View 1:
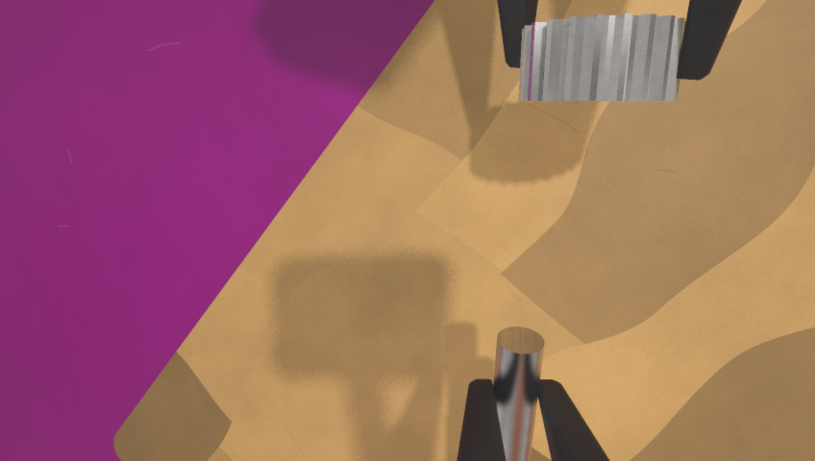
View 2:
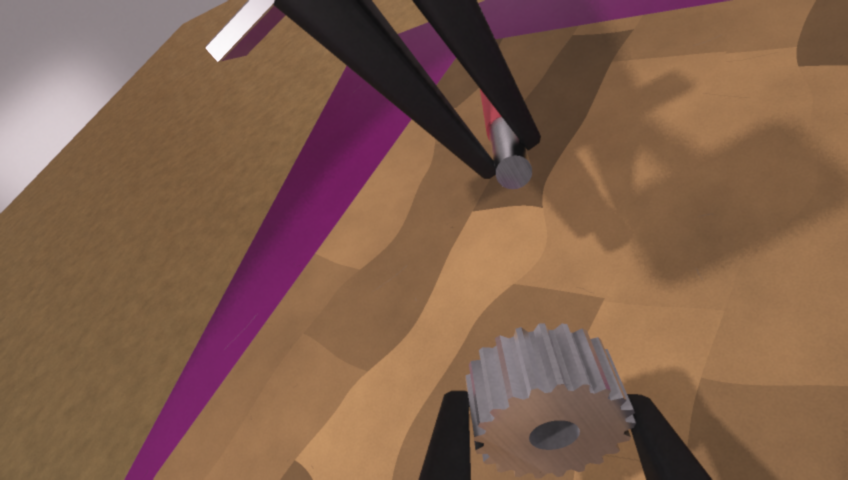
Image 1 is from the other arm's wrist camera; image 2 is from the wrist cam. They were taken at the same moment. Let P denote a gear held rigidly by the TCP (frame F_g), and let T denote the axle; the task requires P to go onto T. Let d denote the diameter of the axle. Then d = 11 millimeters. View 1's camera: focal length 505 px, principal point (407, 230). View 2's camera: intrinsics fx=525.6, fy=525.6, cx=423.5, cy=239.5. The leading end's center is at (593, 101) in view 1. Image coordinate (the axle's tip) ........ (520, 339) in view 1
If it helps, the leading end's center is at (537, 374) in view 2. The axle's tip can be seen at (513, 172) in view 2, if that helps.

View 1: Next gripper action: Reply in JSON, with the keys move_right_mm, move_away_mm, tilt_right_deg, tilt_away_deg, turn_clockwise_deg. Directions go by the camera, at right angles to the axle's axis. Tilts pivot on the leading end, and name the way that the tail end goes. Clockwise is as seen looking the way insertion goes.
{"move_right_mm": -10.1, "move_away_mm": -31.9, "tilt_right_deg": 2, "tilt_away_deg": -8, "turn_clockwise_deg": 0}
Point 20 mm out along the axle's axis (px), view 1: (528, 264)
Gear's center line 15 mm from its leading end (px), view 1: (599, 36)
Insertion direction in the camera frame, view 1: [0.00, 0.92, 0.39]
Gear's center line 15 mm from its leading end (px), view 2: (551, 426)
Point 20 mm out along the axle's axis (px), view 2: (520, 201)
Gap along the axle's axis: 51.1 mm
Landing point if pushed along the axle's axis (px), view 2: (517, 264)
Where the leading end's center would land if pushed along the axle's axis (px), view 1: (568, 283)
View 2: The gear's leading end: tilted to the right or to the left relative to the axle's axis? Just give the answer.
Left
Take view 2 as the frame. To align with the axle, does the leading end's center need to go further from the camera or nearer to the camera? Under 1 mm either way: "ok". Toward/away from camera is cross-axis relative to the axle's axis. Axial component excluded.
Nearer
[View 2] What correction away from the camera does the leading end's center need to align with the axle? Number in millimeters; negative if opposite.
-33.1
